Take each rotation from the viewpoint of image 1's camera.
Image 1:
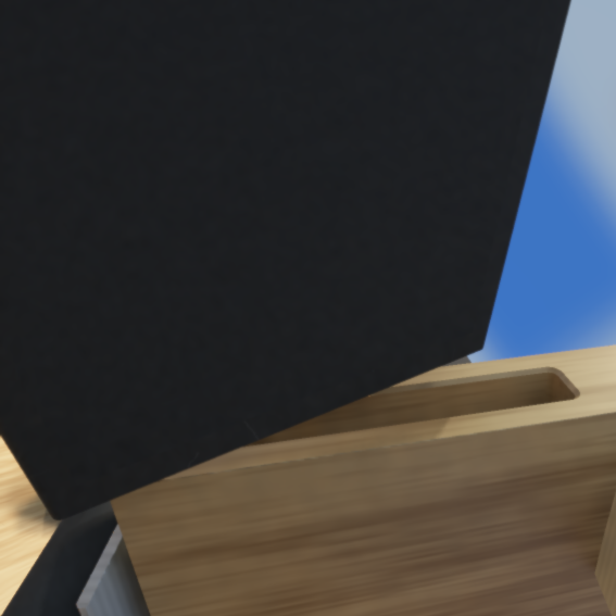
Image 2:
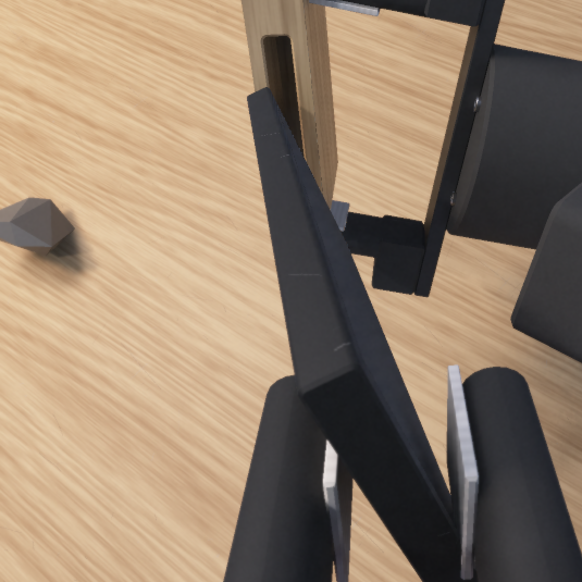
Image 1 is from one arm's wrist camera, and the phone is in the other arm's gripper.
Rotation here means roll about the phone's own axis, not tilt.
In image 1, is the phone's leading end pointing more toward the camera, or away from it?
away
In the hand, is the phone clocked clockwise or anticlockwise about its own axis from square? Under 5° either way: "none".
anticlockwise
